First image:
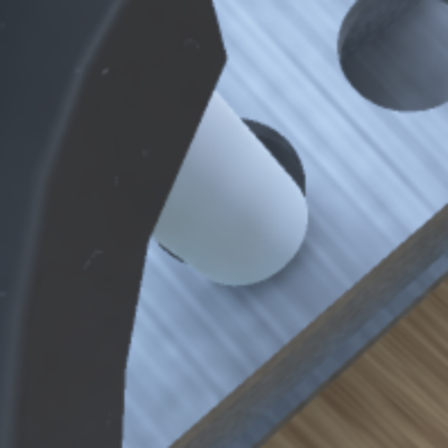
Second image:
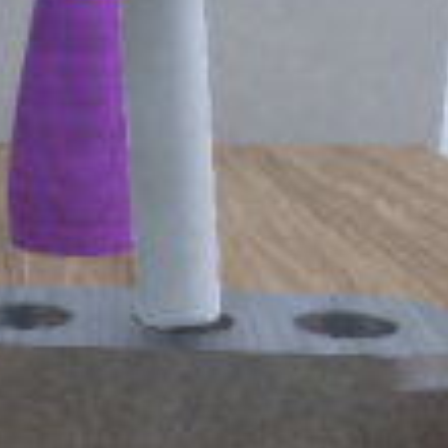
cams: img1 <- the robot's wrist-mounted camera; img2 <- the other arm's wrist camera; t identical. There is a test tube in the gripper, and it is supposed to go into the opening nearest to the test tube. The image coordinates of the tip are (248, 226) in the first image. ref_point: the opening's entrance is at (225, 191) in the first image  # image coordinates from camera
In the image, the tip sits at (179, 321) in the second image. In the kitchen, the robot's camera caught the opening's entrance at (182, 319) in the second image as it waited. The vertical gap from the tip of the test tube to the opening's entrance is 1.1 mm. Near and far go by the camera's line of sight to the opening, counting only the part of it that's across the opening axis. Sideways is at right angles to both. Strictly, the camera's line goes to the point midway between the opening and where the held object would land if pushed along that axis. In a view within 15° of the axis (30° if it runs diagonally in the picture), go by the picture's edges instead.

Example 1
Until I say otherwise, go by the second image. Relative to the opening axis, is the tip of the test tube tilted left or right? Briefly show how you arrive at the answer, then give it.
Tip at (179, 321)
30 mm back along its center line: (168, 128)
If it were straight, that would be at (189, 129)
The difference has a component of 21.3 px left
At about 6.63 px/mm, that's 21.3 / 6.63 = 3.2 mm
Its upper end leans asin(3.2 / 30) = 6° that way, so its tip points right
Answer: right

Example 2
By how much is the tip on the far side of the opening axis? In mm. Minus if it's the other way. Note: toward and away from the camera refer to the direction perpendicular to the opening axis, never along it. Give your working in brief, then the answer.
The second image: tip at (179, 321), opening at (182, 319)
The first image: tip at (248, 226), opening at (225, 191)
Let g be the gap along the axis, d the offset away from the second image's camera, and s the offset to the right in the second image
s ≈ -0.4 mm
In the second image it looks -0.2 mm out along the axis: 0.97 g + 0.26 d = -0.2
In the first image it looks -4.4 mm out along the axis: 0.3 g + 0.94 d + 0.16 s = -4.4
Solving: g = 1.1 mm, d = -5.0 mm
Answer: -5.0

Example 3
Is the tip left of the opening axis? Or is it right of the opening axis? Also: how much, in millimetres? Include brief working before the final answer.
Tip at (179, 321), opening at (182, 319)
Gap along the axis ≈ 1.1 mm
Pushed straight in, it lands at (179, 328)
Its miss has a component of 2.5 px left
Scale that way ≈ 6.35 px/mm
Offset = 2.5 / 6.35 = 0.4 mm
Answer: 0.4 mm left

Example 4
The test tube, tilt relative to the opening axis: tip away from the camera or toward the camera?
toward

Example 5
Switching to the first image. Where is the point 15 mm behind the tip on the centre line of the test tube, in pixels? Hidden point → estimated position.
(204, 185)

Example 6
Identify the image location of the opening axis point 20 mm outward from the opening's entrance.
(197, 135)

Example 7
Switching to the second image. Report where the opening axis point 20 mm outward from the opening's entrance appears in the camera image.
(188, 196)

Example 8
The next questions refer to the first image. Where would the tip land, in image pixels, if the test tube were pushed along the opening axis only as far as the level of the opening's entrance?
(249, 229)
